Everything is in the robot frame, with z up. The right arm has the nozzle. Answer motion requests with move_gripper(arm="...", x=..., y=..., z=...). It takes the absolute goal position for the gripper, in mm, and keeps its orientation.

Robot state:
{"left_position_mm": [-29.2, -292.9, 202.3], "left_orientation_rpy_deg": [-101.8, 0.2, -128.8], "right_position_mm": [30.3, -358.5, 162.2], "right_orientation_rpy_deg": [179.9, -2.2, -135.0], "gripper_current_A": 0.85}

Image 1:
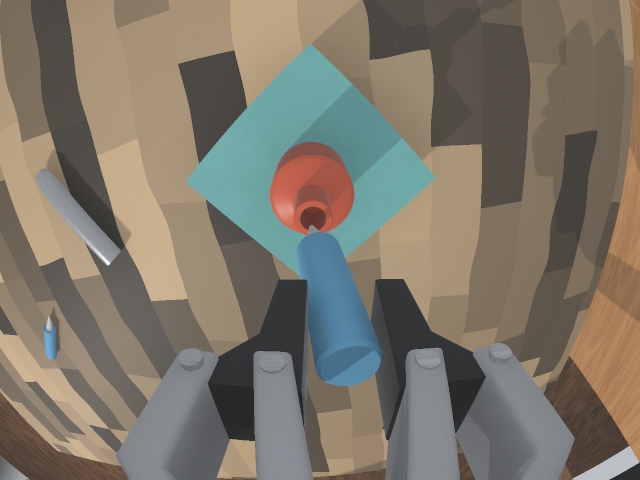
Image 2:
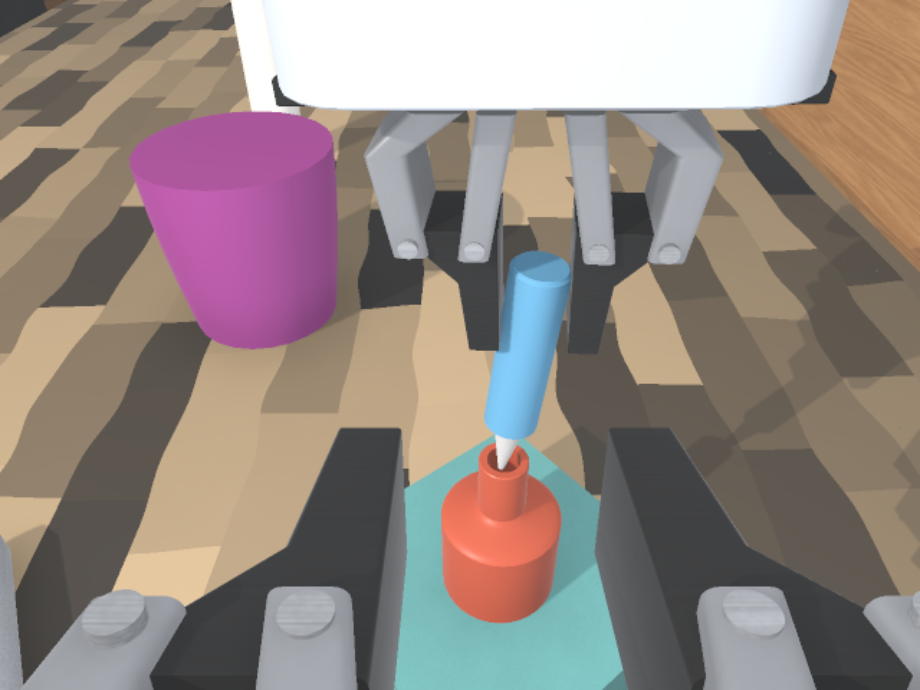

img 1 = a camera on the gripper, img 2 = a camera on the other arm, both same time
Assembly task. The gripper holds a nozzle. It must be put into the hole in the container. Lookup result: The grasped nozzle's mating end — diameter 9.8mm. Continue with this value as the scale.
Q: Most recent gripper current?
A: 0.85 A

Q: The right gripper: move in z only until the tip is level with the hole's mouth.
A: move_gripper(arm="right", x=30.3, y=-358.5, z=162.0)

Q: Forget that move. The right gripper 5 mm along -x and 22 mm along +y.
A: move_gripper(arm="right", x=25.3, y=-336.5, z=162.2)
